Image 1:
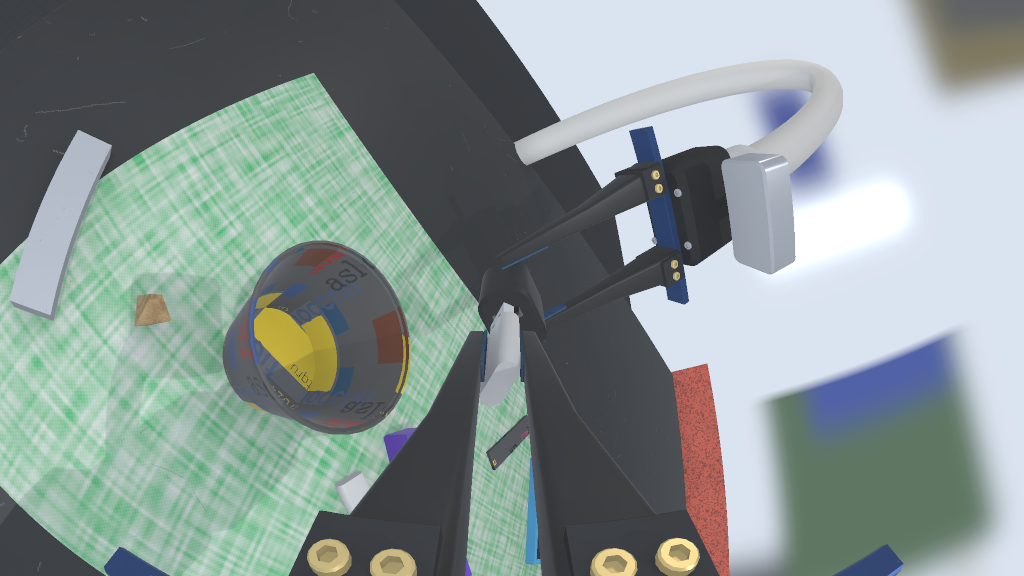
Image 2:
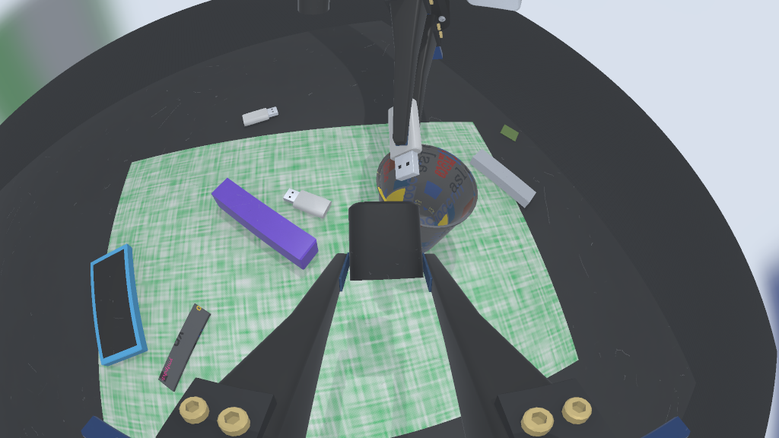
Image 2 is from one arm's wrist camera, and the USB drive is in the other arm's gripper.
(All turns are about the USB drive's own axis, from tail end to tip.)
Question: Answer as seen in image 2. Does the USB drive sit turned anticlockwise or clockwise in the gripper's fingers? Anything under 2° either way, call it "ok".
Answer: Anticlockwise
